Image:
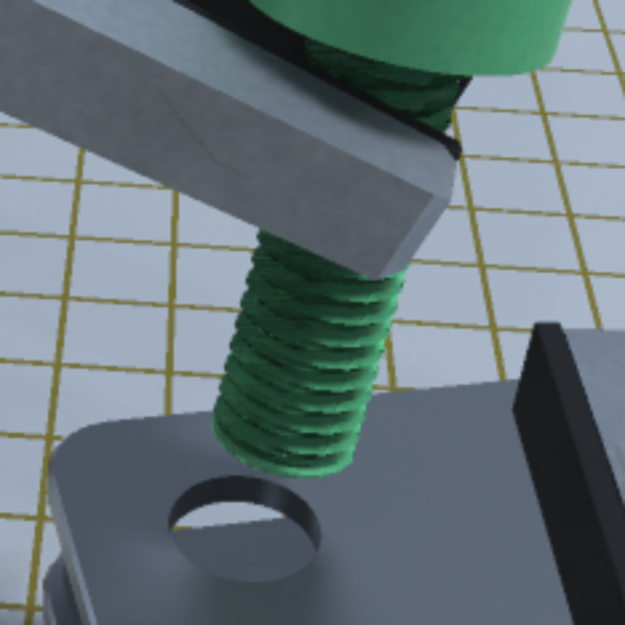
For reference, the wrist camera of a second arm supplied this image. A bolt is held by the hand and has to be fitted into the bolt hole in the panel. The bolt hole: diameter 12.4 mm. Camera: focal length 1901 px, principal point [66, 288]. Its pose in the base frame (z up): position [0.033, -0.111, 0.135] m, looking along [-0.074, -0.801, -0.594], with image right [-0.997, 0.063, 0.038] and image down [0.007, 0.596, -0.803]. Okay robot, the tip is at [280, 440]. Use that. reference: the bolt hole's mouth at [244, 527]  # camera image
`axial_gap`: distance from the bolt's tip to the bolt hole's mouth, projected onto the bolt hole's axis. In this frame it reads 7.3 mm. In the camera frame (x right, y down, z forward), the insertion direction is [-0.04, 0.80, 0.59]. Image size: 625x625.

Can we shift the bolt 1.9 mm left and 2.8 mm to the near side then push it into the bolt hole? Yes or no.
No. Swing the bolt's upper end 6° left and 10° to the near side, pivoting on its tip. Then make that move, and push it straight in.
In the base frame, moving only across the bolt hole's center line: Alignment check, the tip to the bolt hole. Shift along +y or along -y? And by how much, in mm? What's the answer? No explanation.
+y, 2.3 mm
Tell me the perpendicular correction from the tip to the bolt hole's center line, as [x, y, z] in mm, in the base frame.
[2.5, 2.3, 0.0]
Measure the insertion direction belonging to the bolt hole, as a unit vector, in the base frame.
[0.00, 0.00, -1.00]
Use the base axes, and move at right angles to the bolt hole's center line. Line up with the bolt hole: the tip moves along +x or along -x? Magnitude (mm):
+x, 2.5 mm
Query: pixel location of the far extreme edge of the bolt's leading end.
[283, 405]
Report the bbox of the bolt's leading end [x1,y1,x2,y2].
[210, 402, 351, 481]
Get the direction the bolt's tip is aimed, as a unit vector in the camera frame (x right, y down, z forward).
[-0.18, 0.87, 0.45]
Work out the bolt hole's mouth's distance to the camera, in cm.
15.6 cm
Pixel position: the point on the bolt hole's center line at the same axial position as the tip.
[253, 459]
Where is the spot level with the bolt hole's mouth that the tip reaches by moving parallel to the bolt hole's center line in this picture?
[271, 507]
